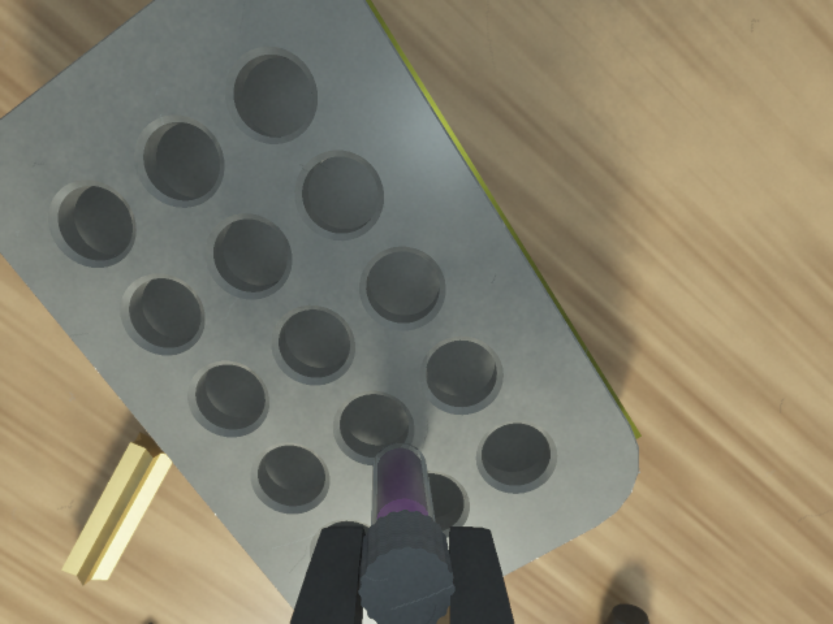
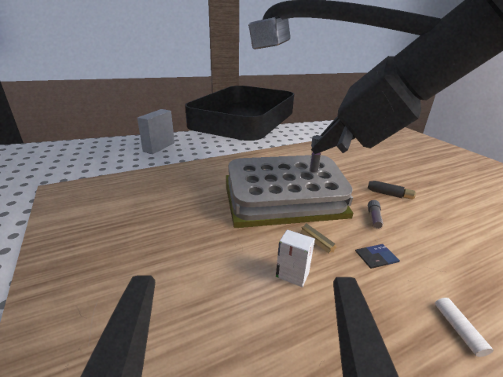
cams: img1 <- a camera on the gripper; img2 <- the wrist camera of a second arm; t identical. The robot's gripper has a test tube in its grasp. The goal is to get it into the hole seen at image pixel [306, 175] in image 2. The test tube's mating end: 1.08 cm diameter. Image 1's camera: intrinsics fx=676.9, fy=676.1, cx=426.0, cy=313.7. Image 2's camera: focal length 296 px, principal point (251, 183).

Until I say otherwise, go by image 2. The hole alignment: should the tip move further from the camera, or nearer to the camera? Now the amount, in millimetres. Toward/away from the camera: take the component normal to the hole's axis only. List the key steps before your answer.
Image 2: tip at (313, 171), hole at (306, 175)
Image 1: tip at (399, 466), hole at (373, 428)
Let g be the gap along the axis, d the offset away from image 2's camera, and s the offset to the right in image 2
s ≈ 6.8 mm
In image 2 it looks 6.0 mm out along the axis: 0.83 g + 0.55 d - 0.01 s = 6.0
In image 1 it looks 6.7 mm across the axis (right is positive): 0.93 d + 0.36 s = 6.7
Solving: g = 4.3 mm, d = 4.6 mm
So: 4.6 mm nearer
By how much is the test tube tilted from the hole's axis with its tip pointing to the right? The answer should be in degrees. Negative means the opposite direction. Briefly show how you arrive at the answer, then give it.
Tip at (313, 171)
30 mm back along its center line: (317, 147)
If it were straight, that would be at (318, 148)
The difference has a component of 1.6 px to the left
At about 0.93 px/mm, that's 1.6 / 0.93 = 1.7 mm
Its rear end leans asin(1.7 / 30) = 3° that way, so its tip points to the right
So: 3
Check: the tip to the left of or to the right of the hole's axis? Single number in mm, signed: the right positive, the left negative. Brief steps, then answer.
Tip at (313, 171), hole at (306, 175)
Gap along the axis ≈ 4.2 mm
Pushed straight in, it lands at (313, 174)
Its miss has a component of 6.0 px to the right
Scale that way ≈ 0.88 px/mm
Offset = 6.0 / 0.88 = 6.8 mm
So: 6.8
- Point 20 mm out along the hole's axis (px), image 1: (362, 477)
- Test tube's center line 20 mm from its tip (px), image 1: (402, 514)
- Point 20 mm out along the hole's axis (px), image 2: (309, 160)
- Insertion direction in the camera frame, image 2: [-0.05, 0.80, 0.59]
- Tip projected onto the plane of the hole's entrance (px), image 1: (400, 456)
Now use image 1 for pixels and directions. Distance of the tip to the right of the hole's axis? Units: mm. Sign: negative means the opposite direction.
6.4
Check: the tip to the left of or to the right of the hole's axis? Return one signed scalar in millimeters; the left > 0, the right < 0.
-6.4
